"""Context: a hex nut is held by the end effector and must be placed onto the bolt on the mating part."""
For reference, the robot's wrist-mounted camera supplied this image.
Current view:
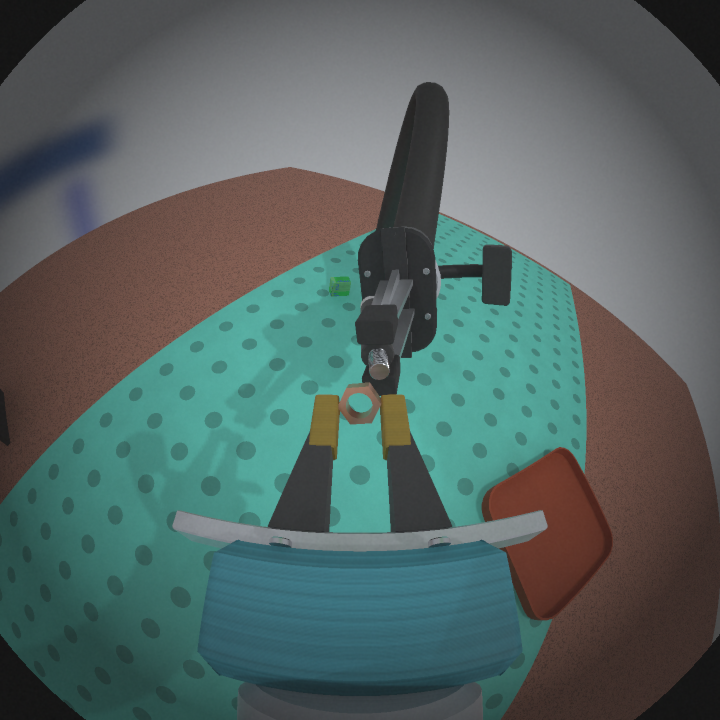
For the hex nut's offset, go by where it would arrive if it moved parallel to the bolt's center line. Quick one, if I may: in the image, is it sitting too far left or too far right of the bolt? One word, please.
left
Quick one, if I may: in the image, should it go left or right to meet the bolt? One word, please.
right
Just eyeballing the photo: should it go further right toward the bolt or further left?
It should go further right.
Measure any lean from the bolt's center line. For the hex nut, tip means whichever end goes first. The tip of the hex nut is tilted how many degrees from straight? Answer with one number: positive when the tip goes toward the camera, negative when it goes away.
-23°
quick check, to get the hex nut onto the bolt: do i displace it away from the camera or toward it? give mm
toward the camera, 4 mm
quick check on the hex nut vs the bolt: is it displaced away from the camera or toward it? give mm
away from the camera, 4 mm
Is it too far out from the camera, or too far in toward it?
Too far out from the camera, 4 mm.
